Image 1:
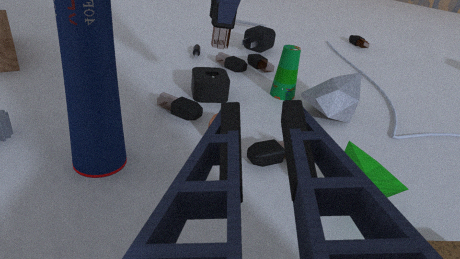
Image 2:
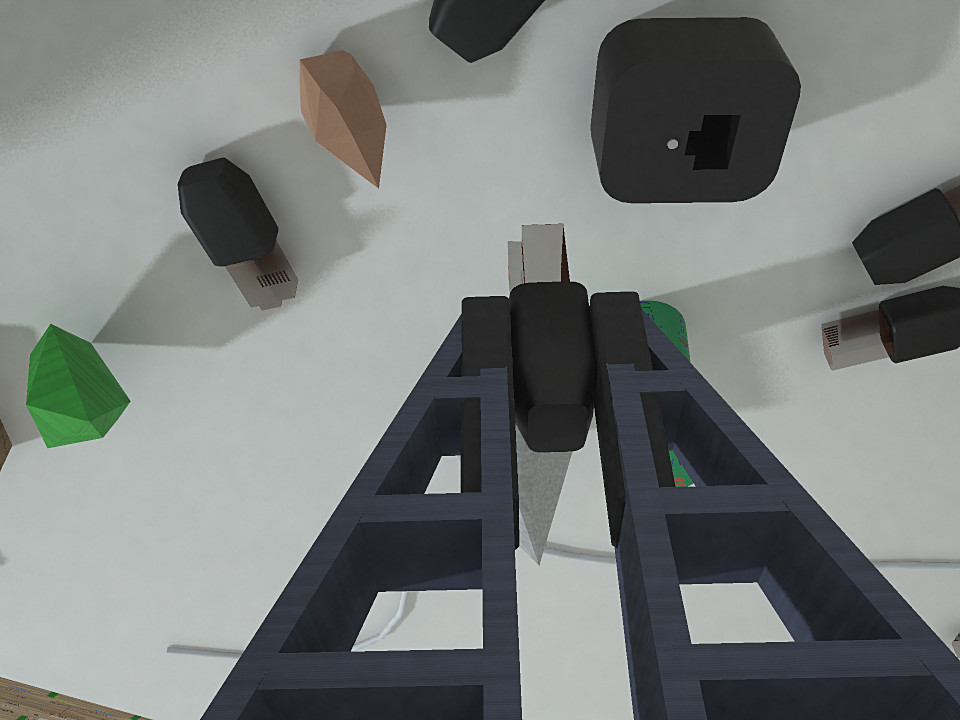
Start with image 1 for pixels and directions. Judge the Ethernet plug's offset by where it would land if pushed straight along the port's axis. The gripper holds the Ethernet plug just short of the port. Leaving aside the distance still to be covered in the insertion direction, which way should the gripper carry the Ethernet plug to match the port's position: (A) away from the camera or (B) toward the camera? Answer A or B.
A

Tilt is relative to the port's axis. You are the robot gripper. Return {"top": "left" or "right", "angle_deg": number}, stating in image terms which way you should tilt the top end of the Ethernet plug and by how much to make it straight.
{"top": "left", "angle_deg": 2.9}

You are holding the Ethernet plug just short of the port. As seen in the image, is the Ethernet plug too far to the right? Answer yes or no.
Yes

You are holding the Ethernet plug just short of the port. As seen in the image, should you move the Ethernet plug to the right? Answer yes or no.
No

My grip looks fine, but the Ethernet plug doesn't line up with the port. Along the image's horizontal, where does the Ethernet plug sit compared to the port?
To the right of it.
